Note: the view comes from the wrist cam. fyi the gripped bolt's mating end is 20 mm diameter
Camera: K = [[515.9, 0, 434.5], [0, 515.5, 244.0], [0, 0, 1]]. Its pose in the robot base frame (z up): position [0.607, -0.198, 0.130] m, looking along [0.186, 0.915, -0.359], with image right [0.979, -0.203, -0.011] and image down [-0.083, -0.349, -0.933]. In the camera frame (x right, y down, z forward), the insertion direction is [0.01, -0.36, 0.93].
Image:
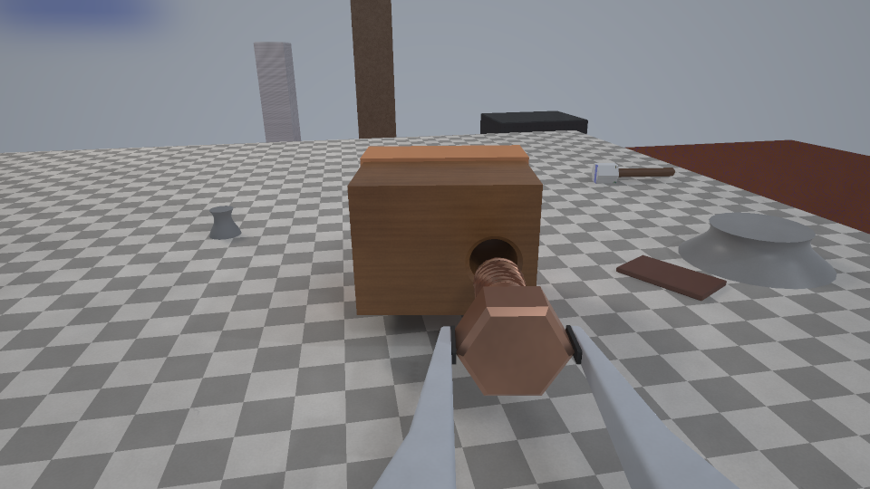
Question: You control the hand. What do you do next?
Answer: It's lined up and straight, so guide it straight in.
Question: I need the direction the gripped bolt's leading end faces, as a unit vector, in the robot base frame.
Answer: [0.22, 0.98, 0.00]
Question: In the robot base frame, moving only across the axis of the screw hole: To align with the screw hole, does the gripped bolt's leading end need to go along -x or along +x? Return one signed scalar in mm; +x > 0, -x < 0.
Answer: 0.0
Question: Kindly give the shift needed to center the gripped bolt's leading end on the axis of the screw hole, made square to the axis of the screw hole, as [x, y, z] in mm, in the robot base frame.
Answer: [0.0, 0.0, -0.2]
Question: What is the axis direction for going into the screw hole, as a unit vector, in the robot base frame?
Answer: [0.22, 0.98, 0.00]
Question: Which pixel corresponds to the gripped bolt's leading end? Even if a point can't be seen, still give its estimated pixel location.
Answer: [497, 279]
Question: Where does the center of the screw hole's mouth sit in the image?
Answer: [493, 263]
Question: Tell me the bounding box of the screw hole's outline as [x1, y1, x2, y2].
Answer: [469, 240, 518, 285]
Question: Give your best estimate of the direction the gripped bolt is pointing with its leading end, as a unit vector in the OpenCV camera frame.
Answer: [0.01, -0.36, 0.93]
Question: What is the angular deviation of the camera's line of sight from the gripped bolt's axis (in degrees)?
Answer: 26°
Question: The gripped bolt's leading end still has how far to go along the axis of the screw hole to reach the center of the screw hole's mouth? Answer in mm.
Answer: 16.7 mm
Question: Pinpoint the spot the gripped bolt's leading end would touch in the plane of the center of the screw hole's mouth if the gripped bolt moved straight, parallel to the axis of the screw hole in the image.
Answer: [493, 263]
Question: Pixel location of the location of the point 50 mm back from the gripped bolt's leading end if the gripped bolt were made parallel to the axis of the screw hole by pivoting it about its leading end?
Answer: [514, 348]
